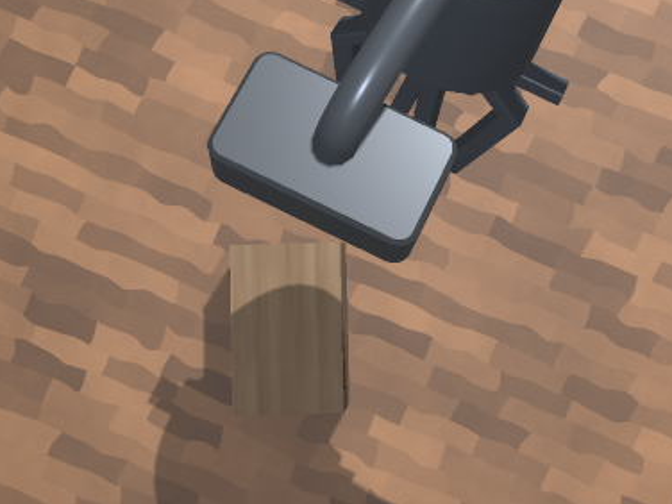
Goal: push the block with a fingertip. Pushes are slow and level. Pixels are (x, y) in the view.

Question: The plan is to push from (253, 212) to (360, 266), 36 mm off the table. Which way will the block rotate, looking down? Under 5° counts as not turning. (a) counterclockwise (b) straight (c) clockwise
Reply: c
